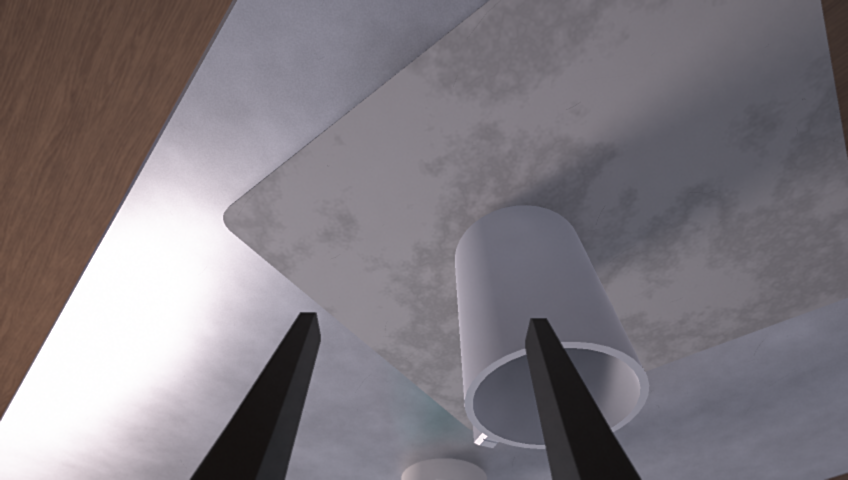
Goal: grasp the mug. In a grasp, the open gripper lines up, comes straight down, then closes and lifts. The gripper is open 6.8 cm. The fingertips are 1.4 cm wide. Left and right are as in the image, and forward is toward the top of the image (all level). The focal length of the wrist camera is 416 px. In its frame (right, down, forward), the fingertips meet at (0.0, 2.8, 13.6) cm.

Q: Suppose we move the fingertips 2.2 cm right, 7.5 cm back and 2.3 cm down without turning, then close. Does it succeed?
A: Yes

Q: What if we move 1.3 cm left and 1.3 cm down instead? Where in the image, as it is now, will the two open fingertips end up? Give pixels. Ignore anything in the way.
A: (289, 296) and (482, 301)

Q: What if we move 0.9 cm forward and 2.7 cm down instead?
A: (331, 253) and (517, 257)

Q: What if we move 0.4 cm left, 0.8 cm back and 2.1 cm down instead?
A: (323, 296) and (503, 301)

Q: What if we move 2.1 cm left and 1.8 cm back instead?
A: (268, 359) and (461, 364)
